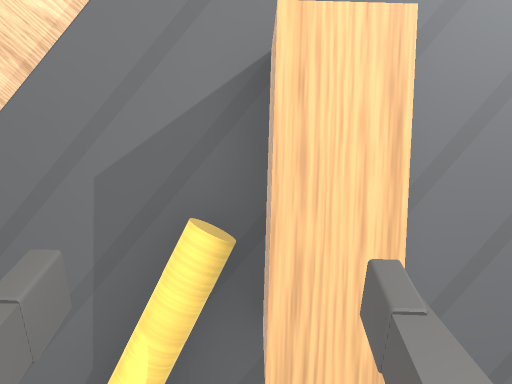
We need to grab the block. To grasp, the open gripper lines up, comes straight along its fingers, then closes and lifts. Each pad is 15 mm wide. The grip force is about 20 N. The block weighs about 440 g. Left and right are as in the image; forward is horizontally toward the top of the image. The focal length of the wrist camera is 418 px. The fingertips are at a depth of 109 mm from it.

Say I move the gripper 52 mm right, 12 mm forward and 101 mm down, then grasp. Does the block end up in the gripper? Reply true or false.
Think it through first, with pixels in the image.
Open fingertips: (262, 202) and (416, 207)
Their height above the table: 45 mm
Way in: clear.
The fingers overlap it by 35 mm from their tips.
Width at the pads: 58 mm
Once gripped, the pads press on it head-on.
Weight: about 440 g
Center of mass: (325, 197)
The pads can hold that.
Answer: true

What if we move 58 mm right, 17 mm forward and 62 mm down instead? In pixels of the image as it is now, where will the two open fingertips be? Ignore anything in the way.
(277, 197) and (467, 202)

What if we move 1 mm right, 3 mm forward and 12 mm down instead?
(88, 260) and (355, 267)

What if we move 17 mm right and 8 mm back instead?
(132, 309) and (427, 317)

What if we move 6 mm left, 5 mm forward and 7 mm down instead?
(57, 254) and (336, 262)
